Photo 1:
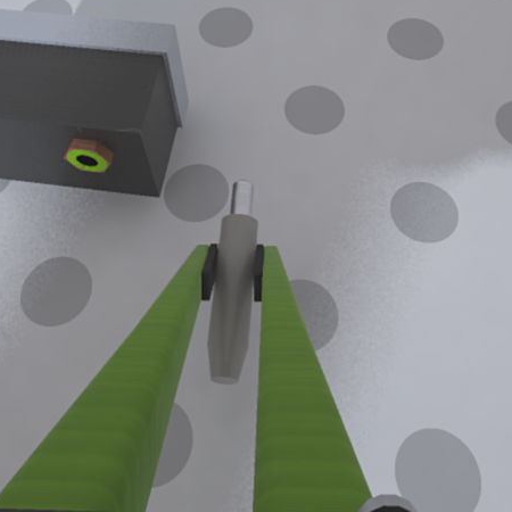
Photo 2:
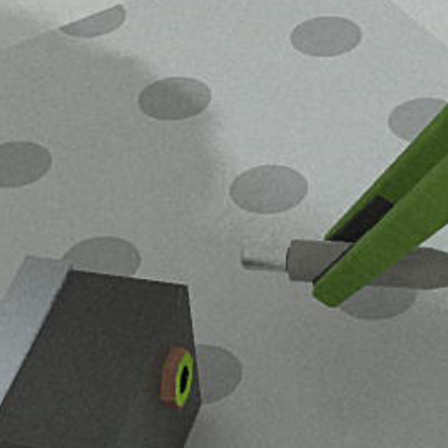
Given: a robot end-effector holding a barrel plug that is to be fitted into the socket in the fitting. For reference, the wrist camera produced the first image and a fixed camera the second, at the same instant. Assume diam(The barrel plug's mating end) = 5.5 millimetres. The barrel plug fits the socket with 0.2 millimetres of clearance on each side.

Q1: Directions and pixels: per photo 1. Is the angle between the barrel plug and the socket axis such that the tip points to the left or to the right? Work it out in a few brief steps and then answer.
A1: Tip at (243, 183)
30 mm back along its center line: (232, 297)
If it were straight, that would be at (223, 298)
The difference has a component of 7.6 px to the right
At about 4.34 px/mm, that's 7.6 / 4.34 = 1.8 mm
Its rear end leans asin(1.8 / 30) = 3° that way, so its tip points to the left
Answer: left
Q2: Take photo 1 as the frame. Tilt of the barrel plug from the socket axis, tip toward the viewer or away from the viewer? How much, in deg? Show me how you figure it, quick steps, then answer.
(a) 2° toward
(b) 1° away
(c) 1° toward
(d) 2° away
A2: If it were straight, the barrel plug would be seen about 62° from end-on
It's seen about 60° from end-on
Its rear end leans 62 - 60 = 2° toward the viewer, so its tip points away from the viewer
Answer: d
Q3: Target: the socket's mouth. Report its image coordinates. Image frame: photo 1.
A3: (87, 160)
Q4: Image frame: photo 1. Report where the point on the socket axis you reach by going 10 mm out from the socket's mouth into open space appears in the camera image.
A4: (75, 194)
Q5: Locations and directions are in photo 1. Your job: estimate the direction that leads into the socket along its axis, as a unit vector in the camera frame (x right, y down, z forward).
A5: [0.15, -0.80, 0.58]
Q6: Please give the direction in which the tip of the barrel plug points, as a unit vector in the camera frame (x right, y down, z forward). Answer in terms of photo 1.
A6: [0.08, -0.79, 0.60]
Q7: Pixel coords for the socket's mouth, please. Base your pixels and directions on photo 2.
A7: (183, 379)
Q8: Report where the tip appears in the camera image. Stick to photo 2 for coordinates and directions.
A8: (242, 256)
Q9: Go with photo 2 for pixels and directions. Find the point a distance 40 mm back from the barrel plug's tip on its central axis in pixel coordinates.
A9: (425, 268)
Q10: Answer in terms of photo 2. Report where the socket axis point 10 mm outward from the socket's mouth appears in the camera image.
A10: (231, 386)
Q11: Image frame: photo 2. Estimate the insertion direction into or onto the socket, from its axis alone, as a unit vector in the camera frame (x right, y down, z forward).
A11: [-0.96, -0.11, 0.26]
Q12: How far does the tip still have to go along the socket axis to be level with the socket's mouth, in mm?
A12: 0.3 mm
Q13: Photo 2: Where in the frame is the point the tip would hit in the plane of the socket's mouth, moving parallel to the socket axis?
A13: (241, 256)
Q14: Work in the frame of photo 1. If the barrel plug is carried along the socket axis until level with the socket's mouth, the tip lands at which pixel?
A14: (243, 182)
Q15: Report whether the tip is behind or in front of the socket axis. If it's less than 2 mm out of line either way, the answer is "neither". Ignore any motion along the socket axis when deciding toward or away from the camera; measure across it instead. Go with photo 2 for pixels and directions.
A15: behind
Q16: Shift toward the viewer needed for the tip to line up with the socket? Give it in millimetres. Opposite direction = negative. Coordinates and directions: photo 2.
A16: 31.3
